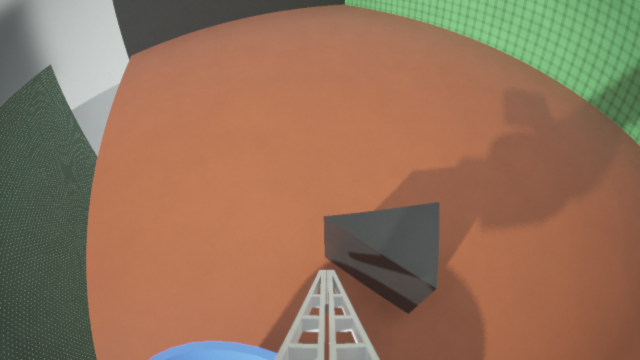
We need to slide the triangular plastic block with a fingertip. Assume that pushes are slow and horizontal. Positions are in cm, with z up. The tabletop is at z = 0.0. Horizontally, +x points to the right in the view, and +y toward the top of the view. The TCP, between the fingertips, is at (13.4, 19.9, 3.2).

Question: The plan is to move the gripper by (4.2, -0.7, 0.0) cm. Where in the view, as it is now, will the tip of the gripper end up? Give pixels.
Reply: (419, 283)

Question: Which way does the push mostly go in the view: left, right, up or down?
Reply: right

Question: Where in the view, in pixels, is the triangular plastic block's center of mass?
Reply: (391, 254)

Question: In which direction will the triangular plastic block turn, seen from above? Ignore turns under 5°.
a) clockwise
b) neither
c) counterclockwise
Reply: c
